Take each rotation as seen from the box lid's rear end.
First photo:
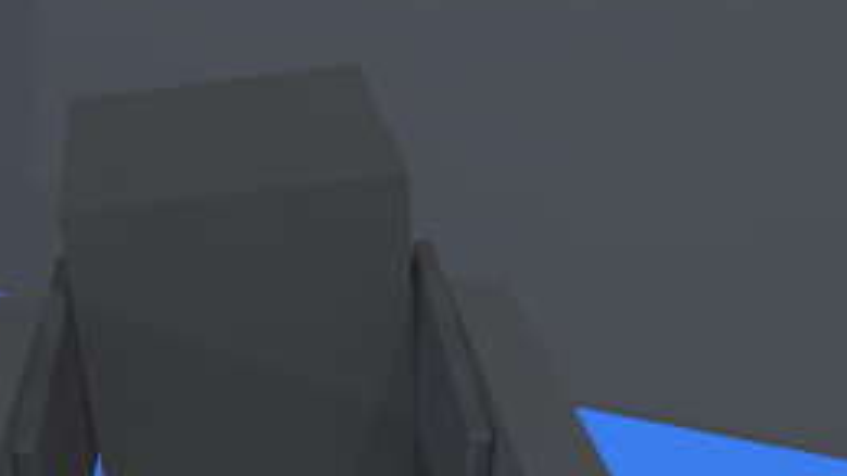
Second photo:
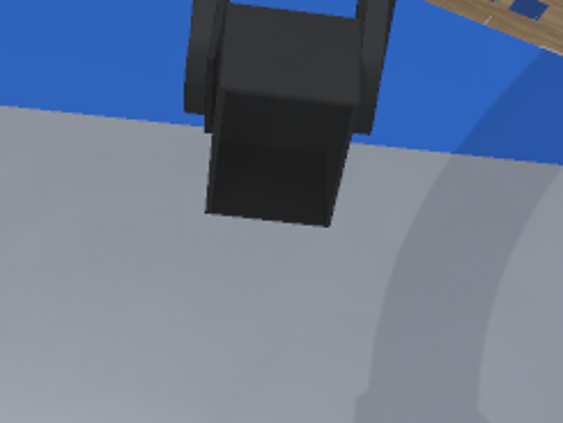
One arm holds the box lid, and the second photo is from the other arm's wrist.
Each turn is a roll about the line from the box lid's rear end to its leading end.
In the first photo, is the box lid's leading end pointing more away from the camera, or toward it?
Away
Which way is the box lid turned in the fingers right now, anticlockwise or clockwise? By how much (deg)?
Anticlockwise, 3°
